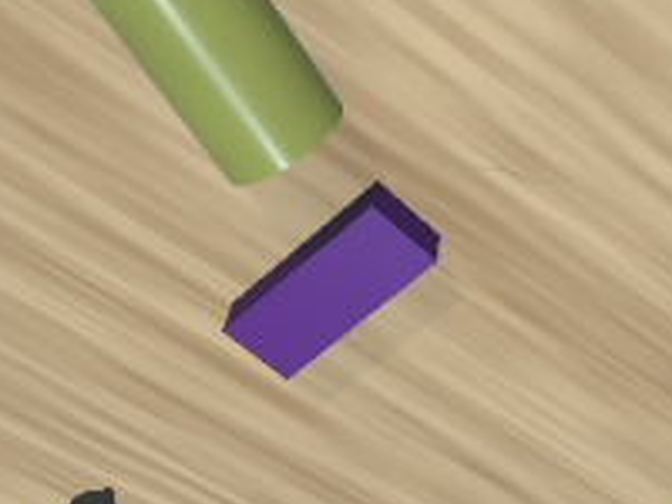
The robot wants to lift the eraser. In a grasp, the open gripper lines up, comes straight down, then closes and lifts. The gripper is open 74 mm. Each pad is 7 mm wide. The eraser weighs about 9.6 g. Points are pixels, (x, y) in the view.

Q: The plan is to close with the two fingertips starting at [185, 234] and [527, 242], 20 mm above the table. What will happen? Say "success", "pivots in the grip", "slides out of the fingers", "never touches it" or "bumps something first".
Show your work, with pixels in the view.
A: Way in: clear.
Between the pads: nothing. They close 9 mm short of it.
Answer: never touches it
